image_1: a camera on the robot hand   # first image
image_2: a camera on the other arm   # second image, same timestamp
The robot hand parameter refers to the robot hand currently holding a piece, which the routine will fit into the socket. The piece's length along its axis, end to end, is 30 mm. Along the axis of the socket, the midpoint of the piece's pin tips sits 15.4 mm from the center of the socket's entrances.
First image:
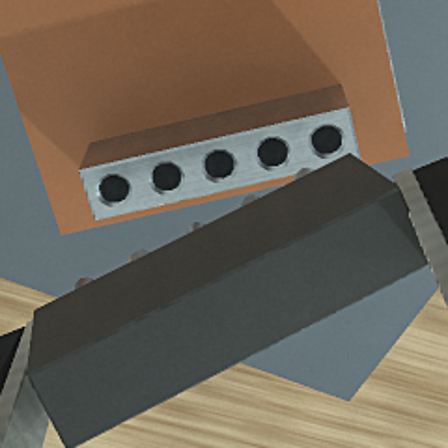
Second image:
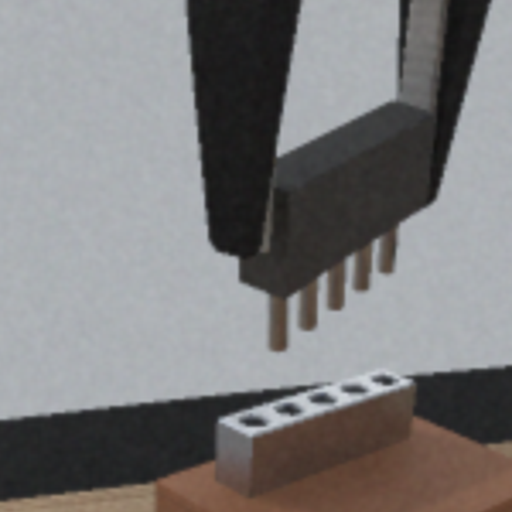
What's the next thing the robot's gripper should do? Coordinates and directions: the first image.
Tilt the piece's back end 9 degrees left and 11 degrees to the far side, pivoting on its leading end. Turn it 10 degrees clockwise, as seen from its back end. Move the piece 2.4 mm right and 3.2 mm to the near side. Then push it straight in.
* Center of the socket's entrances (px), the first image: [219, 166]
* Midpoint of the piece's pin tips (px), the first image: [197, 233]
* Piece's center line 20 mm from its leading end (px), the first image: [220, 283]
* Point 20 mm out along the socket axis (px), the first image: [216, 228]
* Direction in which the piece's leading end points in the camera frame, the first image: [-0.15, -0.11, 0.98]
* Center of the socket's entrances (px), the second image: [322, 398]
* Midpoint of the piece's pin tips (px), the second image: [334, 306]
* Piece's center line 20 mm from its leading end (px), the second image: [341, 200]
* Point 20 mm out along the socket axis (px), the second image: [333, 286]
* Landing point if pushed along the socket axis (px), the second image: [326, 390]
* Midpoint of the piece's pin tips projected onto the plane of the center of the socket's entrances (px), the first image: [201, 185]
